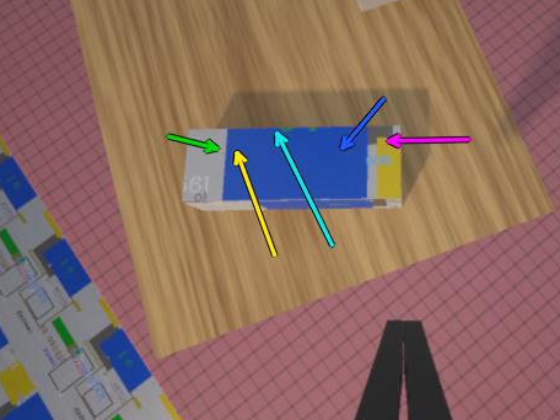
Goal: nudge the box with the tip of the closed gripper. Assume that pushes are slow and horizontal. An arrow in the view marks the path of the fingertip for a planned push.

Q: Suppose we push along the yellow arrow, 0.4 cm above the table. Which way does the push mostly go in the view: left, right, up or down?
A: up

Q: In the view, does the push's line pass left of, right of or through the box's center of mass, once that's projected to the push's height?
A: Left of it

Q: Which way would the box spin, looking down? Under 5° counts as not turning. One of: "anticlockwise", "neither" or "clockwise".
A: clockwise
